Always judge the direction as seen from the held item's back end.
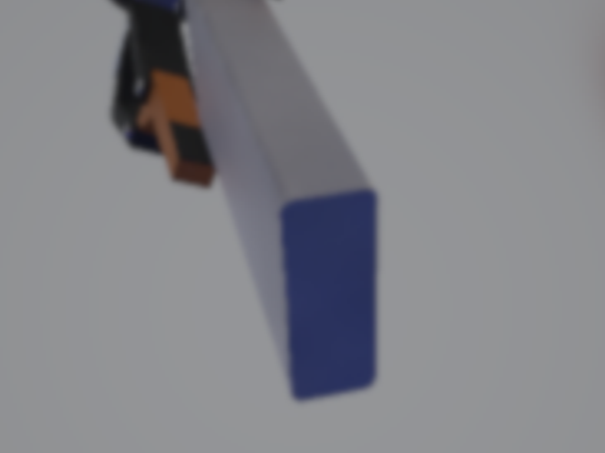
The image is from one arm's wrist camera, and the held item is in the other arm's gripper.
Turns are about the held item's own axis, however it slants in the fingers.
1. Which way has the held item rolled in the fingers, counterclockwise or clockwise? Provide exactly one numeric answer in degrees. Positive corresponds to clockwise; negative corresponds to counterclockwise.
24.2
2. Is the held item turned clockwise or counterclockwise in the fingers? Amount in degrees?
clockwise, 24.2°
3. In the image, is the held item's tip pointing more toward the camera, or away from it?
toward
